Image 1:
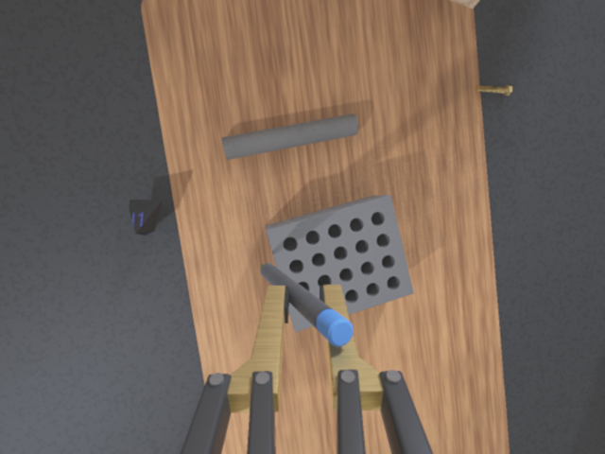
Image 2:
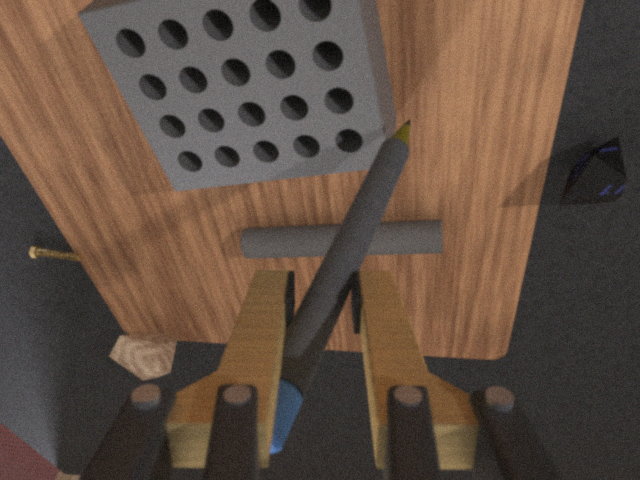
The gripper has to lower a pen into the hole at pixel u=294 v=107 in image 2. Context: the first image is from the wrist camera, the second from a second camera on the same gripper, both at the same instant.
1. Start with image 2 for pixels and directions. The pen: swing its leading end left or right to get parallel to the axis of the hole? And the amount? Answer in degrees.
left, 12 degrees

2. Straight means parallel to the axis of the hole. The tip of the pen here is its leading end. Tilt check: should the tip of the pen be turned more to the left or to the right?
left

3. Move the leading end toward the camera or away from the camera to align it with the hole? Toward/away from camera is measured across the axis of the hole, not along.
away

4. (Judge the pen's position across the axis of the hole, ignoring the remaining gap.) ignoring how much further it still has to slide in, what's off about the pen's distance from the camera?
it's too close

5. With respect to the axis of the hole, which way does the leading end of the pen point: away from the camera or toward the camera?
toward

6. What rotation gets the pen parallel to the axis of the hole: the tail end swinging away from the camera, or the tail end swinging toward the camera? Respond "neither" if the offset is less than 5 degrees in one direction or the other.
neither

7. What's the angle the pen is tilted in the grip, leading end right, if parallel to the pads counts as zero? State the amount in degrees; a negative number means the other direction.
+20
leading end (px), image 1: (260, 264)
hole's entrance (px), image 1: (318, 259)
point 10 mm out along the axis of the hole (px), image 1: (321, 262)
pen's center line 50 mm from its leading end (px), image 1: (279, 281)
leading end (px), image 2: (409, 120)
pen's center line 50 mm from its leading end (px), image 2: (370, 203)
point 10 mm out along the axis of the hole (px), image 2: (289, 121)
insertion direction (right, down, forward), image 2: [0.15, -0.69, 0.70]
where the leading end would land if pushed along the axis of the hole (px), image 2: (409, 115)
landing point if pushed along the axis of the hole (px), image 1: (260, 263)
